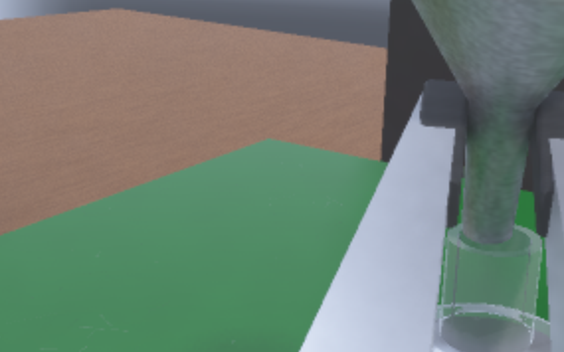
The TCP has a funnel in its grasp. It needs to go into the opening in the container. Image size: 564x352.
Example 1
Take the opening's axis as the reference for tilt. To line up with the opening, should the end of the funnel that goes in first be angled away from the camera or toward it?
toward
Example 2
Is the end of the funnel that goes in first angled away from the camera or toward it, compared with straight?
away
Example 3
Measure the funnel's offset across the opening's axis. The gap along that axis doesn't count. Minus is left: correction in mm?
1.6 mm
